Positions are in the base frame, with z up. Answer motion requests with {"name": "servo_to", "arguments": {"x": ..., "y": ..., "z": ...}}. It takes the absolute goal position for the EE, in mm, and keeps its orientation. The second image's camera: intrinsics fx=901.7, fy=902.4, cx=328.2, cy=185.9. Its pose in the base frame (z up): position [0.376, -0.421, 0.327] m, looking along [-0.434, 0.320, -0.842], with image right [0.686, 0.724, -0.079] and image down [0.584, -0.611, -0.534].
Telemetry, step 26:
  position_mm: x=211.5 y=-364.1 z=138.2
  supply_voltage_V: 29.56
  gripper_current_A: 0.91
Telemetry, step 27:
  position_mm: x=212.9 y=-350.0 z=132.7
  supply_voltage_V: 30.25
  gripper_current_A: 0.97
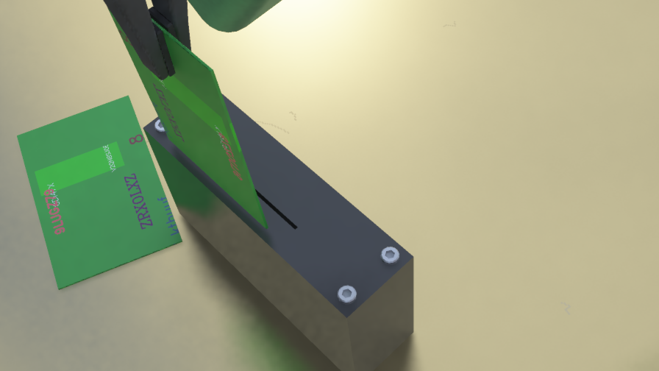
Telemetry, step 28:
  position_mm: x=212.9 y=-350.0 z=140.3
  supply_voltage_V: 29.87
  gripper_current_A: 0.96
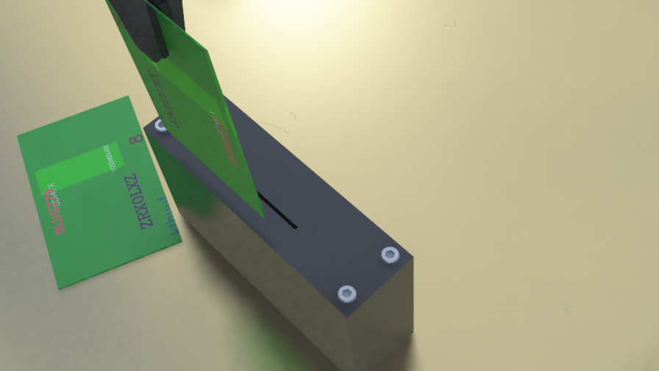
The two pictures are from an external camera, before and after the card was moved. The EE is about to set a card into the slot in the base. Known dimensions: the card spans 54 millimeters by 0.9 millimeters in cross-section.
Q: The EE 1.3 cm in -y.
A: {"name": "servo_to", "arguments": {"x": 212.9, "y": -363.0, "z": 140.3}}

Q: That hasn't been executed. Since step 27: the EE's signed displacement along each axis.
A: x=0.0 y=0.0 z=7.6
